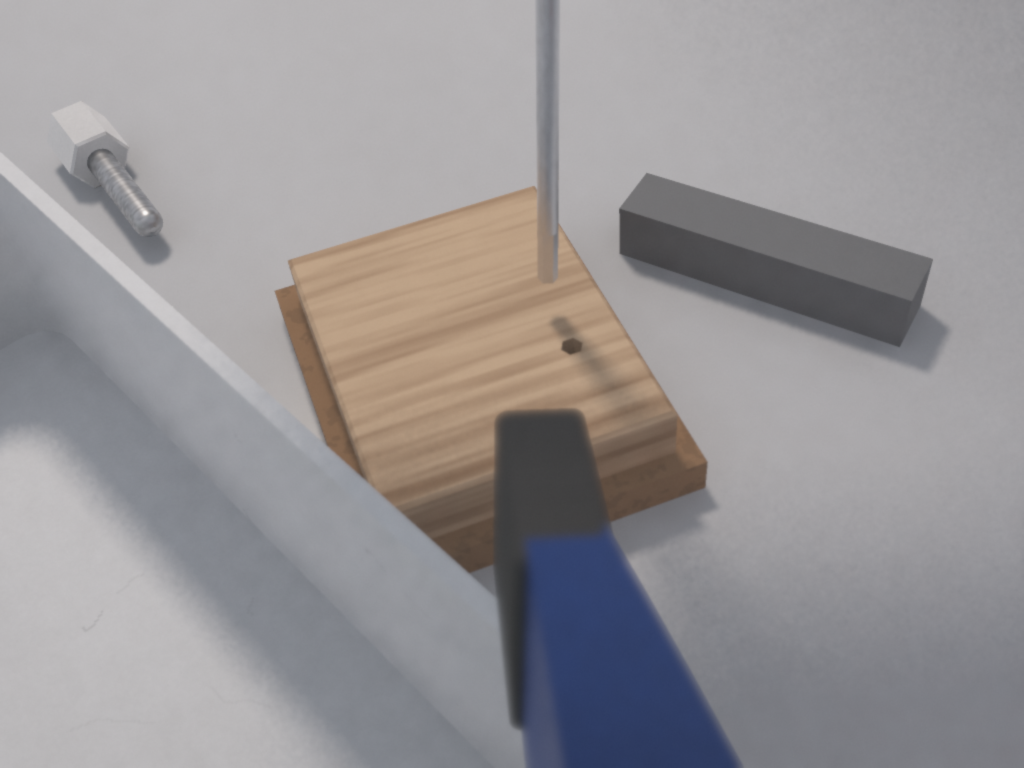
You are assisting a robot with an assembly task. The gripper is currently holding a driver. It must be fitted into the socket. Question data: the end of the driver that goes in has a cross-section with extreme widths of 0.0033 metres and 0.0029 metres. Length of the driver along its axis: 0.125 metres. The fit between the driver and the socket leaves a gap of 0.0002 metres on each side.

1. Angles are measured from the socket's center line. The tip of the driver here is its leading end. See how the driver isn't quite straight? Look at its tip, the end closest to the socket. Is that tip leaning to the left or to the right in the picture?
Left
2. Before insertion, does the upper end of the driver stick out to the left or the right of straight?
right
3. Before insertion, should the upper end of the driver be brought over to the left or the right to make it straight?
left
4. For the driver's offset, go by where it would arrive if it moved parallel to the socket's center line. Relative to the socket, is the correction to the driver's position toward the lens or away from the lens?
Toward the lens
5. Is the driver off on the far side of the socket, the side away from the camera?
Yes
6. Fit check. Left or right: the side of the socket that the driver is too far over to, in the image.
Left
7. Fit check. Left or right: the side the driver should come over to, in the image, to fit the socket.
Right
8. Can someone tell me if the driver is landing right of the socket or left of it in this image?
It's landing left of it.
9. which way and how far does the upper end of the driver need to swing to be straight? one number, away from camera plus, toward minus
-3°
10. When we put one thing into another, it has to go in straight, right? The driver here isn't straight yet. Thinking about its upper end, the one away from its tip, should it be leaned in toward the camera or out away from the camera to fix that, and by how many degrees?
In toward the camera, 3 degrees.
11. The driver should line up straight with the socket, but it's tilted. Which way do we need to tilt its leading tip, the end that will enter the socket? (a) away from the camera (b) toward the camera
a
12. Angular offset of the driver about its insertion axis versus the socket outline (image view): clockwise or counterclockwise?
clockwise
